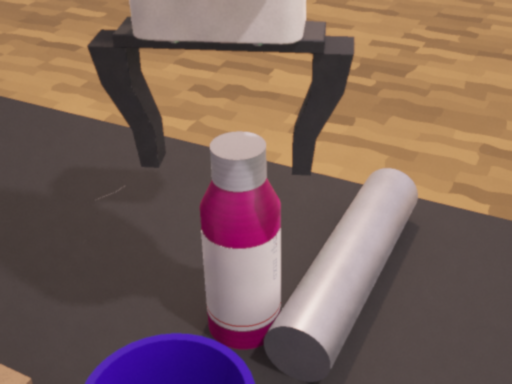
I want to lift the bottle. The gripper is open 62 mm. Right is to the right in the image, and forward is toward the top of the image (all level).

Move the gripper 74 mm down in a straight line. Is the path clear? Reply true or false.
false
